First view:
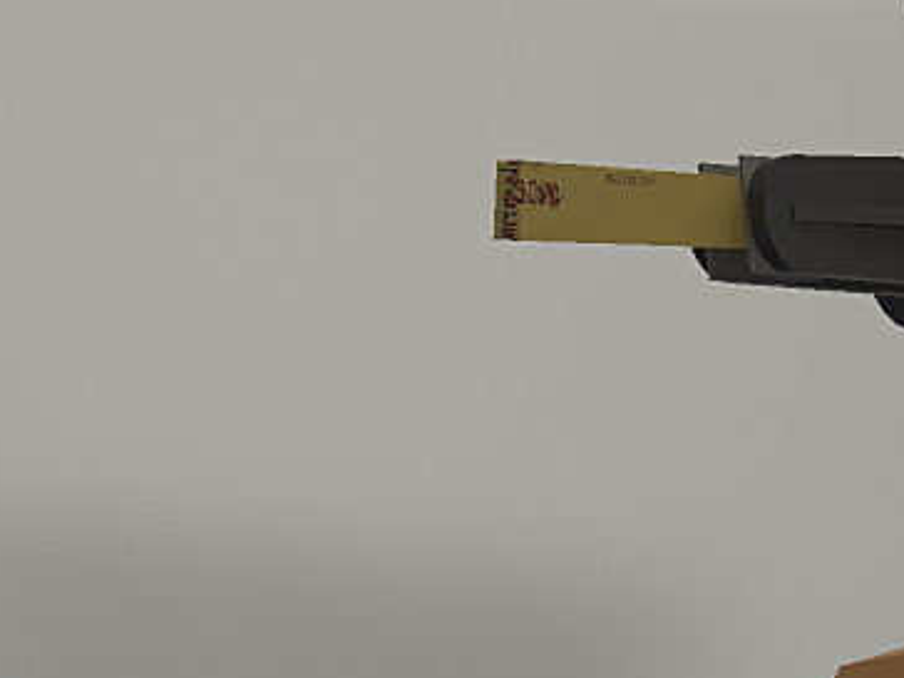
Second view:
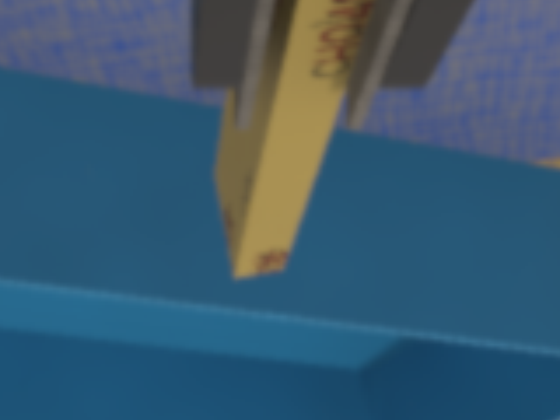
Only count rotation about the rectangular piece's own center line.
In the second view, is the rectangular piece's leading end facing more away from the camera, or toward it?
away
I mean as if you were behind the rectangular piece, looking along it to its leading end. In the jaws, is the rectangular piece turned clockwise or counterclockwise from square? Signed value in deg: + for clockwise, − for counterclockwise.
-10
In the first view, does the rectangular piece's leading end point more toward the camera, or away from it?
toward
